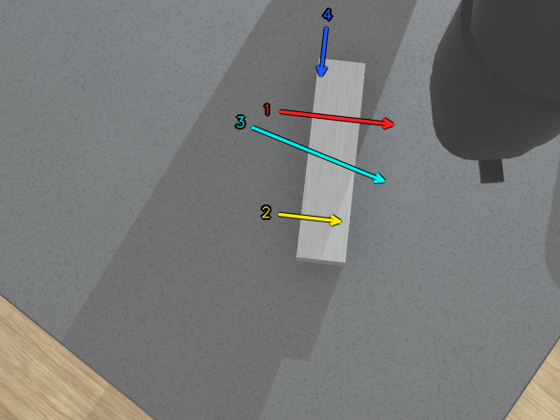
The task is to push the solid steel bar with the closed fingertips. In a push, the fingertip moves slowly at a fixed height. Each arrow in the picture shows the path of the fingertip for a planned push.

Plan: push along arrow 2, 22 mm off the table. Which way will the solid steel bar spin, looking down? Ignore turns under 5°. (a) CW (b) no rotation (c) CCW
c
